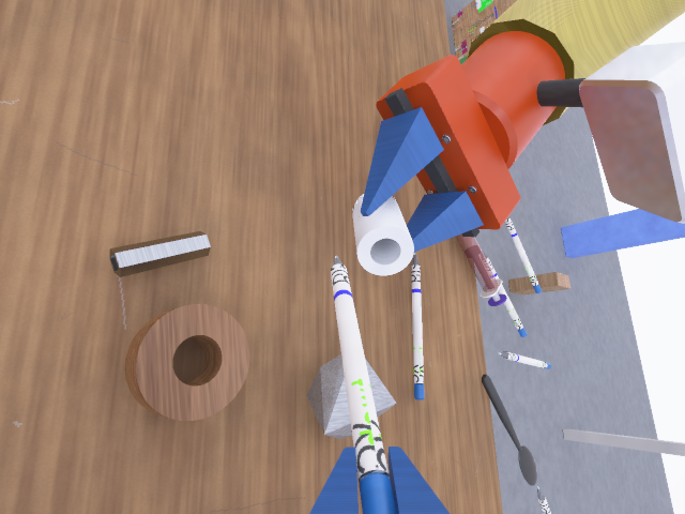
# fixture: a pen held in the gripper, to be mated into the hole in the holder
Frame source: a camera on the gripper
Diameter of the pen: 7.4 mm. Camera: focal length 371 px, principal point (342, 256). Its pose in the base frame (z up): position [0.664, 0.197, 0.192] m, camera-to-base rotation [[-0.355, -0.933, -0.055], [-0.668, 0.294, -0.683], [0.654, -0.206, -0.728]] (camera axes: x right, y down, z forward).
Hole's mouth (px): (385, 251)
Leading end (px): (336, 256)
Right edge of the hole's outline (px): (400, 249)
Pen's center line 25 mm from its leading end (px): (341, 285)
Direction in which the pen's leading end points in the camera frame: [-0.10, -0.50, 0.86]
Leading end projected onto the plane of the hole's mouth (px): (336, 253)
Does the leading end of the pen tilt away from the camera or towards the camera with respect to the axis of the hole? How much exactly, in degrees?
0°
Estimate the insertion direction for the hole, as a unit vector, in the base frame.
[0.44, -0.72, -0.54]
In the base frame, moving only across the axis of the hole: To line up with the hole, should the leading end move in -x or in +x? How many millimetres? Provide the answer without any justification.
8 mm -x
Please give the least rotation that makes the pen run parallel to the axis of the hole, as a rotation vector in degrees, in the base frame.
[-4, -1, -2]
